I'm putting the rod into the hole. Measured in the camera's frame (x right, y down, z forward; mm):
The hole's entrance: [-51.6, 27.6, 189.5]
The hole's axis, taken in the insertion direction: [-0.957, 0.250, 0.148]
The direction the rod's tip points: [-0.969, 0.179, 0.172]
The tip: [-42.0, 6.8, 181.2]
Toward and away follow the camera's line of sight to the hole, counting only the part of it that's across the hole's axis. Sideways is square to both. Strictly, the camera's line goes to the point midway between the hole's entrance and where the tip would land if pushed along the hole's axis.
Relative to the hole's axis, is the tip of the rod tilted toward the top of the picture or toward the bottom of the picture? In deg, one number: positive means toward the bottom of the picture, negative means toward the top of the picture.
-4
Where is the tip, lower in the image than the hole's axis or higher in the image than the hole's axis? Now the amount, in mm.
17.5 mm higher
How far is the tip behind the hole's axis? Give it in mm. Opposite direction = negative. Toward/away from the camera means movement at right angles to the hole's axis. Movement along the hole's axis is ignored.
-6.5
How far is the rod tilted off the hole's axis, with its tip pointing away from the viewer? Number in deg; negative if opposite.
1
